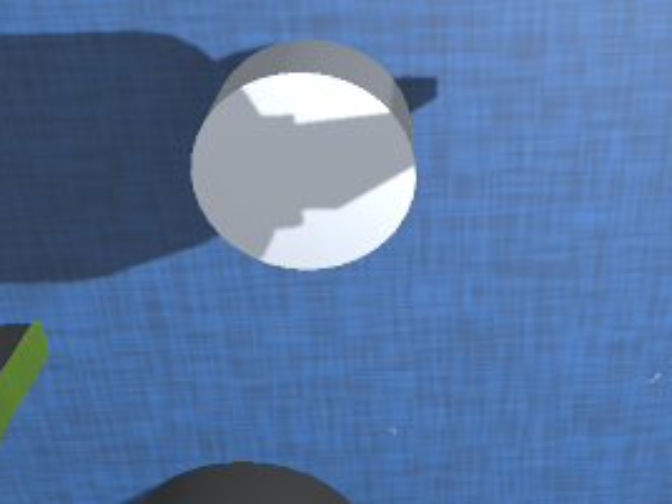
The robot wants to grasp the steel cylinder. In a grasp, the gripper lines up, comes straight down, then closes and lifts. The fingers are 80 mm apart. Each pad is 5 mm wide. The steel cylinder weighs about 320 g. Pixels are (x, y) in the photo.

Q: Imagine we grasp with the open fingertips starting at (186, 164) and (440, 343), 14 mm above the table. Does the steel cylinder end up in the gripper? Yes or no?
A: No
